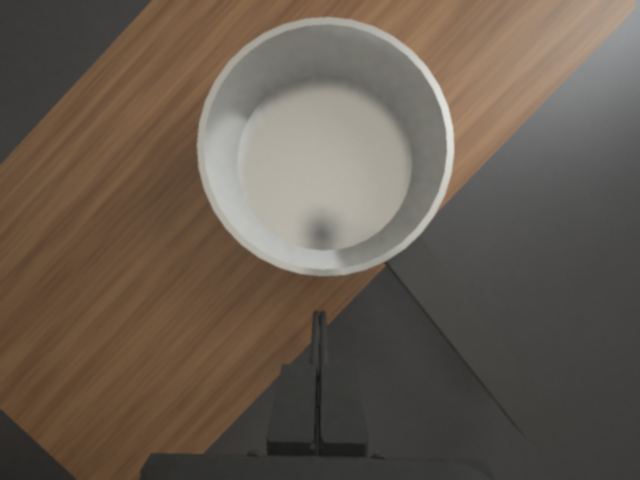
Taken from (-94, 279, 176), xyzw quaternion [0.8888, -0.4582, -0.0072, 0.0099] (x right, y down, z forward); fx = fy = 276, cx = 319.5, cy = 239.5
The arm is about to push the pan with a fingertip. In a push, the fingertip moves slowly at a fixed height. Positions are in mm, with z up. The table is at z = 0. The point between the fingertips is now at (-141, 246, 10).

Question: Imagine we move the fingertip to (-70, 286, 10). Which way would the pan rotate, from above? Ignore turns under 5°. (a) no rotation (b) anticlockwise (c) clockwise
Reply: a
